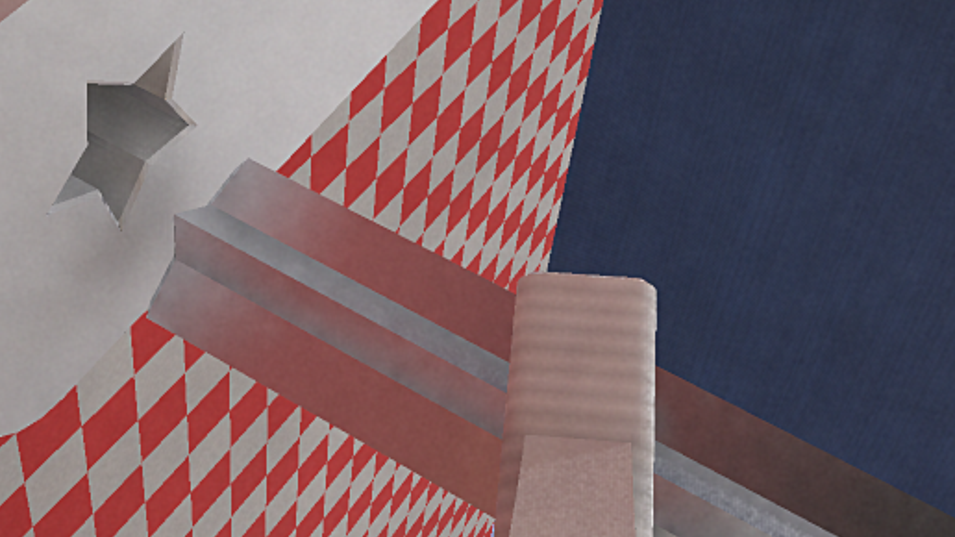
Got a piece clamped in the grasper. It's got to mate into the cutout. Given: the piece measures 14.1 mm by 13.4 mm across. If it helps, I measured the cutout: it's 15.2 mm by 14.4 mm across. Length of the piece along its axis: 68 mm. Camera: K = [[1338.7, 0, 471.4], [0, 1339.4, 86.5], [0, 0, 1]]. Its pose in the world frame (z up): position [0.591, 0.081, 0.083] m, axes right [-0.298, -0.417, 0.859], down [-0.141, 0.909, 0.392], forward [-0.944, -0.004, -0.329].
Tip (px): [201, 241]
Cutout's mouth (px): [129, 137]
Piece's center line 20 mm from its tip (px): [421, 361]
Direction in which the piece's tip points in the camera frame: [-0.86, -0.39, 0.33]
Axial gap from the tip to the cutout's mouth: 5 mm
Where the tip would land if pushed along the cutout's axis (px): [148, 212]
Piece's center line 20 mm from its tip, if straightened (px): [421, 361]
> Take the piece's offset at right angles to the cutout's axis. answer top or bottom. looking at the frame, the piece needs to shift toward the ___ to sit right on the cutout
top
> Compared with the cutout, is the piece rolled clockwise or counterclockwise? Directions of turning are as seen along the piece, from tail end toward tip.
Counterclockwise
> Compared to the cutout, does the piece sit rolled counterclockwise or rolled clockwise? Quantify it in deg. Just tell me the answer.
5° counterclockwise
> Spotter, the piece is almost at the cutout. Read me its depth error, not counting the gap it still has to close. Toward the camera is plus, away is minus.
-8 mm
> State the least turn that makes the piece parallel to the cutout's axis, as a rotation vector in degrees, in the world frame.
[0, 0, 0]
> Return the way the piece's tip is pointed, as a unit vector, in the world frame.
[0.00, 0.00, -1.00]
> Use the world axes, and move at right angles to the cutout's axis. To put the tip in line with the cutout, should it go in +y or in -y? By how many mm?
6 mm -y
